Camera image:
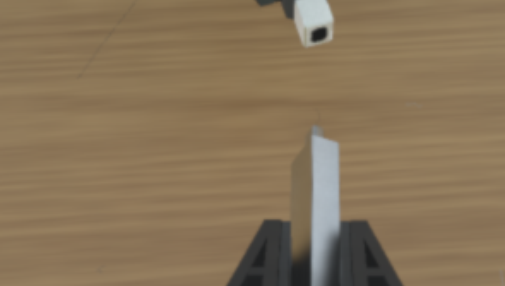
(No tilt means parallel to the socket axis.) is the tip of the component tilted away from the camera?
yes
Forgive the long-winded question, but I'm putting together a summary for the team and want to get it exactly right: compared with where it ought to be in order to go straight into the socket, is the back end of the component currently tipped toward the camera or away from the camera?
Toward
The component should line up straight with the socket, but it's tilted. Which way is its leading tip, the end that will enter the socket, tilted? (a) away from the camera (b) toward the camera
a
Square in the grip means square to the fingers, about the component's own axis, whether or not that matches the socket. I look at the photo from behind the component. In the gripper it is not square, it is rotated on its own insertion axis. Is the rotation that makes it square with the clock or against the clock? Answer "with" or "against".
against
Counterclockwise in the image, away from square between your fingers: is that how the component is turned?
No
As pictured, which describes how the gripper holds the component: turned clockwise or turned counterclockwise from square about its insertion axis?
It's held turned clockwise from square.
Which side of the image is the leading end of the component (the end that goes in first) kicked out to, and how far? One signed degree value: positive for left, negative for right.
-14°
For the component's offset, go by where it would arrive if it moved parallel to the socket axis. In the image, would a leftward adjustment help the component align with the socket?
No
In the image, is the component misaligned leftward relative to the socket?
Yes
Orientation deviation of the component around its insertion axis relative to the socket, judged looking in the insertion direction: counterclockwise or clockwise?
clockwise
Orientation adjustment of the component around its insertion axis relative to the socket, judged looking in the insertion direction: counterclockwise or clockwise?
counterclockwise
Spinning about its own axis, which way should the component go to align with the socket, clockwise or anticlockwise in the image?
It should go anticlockwise.
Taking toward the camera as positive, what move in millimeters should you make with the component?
7.8 mm
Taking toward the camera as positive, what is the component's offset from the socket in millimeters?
-7.8 mm
